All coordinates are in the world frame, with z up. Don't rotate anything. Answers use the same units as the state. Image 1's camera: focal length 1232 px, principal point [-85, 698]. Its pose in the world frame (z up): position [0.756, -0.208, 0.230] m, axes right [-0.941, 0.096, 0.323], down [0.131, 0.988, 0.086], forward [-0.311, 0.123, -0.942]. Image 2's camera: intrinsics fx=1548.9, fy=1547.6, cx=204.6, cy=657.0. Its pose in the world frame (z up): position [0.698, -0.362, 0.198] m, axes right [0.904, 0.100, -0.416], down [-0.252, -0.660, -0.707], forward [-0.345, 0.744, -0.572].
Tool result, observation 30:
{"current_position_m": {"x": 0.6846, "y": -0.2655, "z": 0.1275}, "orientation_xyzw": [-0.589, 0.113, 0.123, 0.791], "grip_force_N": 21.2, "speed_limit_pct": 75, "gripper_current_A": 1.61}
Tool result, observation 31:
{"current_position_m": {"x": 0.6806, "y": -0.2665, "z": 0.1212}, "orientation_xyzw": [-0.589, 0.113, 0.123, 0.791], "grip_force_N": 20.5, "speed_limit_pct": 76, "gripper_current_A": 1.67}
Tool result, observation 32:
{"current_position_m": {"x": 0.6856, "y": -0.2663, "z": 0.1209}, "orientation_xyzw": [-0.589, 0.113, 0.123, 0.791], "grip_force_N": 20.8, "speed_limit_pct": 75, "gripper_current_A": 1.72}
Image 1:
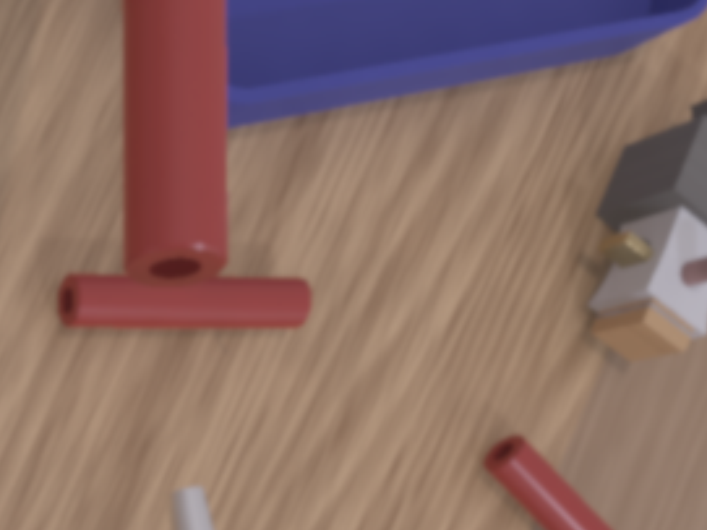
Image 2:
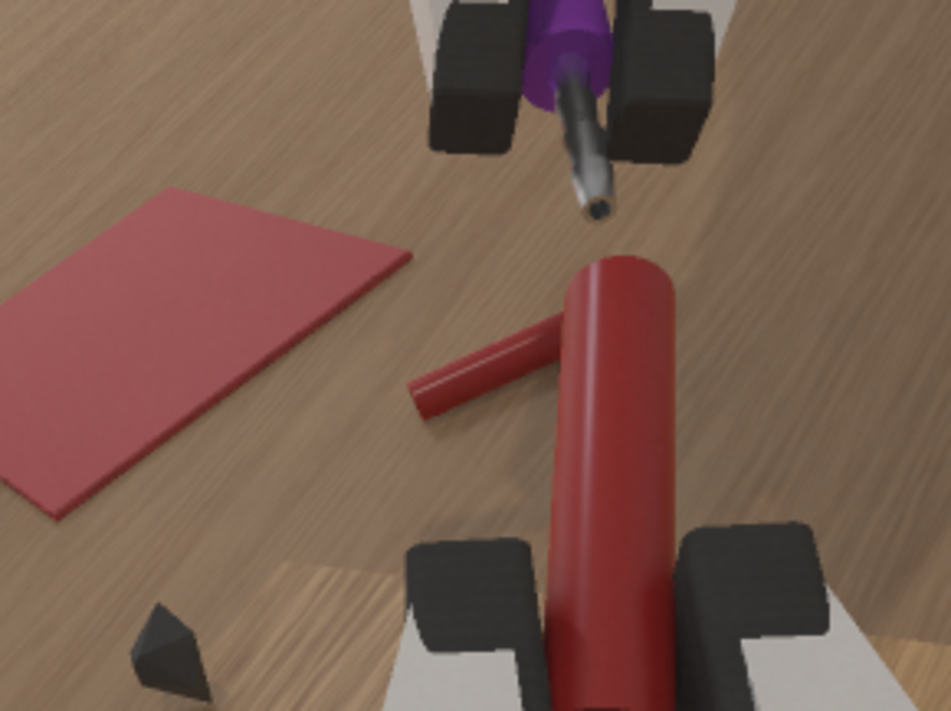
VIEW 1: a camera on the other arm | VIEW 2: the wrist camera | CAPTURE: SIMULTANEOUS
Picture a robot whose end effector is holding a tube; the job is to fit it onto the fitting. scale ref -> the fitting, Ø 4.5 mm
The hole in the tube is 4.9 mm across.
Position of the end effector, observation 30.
{"x": 0.6846, "y": -0.2655, "z": 0.1275}

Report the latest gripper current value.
1.72 A
